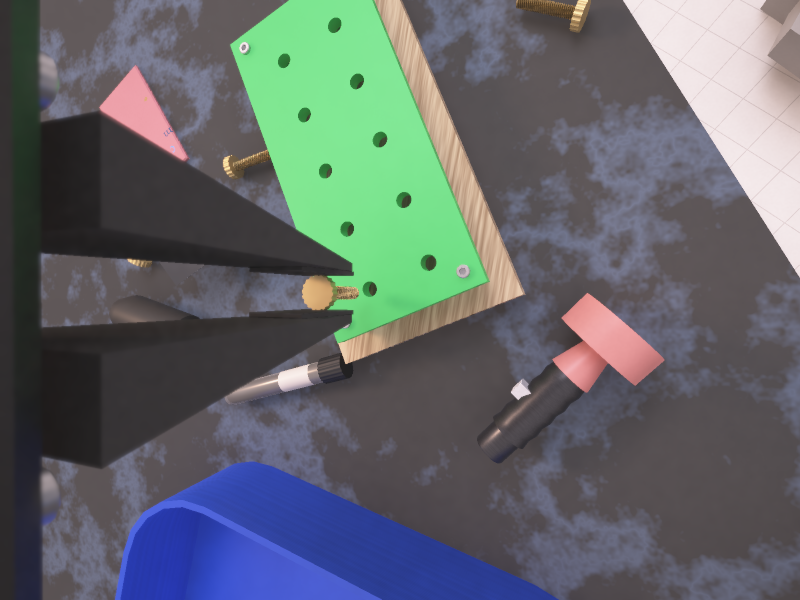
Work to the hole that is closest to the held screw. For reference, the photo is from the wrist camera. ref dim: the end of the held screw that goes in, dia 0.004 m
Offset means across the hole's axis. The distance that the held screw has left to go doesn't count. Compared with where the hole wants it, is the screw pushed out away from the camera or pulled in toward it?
Pushed out
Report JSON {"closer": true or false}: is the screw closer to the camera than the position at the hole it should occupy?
{"closer": false}
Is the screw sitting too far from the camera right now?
Yes
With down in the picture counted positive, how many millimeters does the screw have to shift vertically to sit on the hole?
-1.3 mm
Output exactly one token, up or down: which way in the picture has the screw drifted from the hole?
down
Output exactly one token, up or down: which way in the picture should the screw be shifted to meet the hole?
up
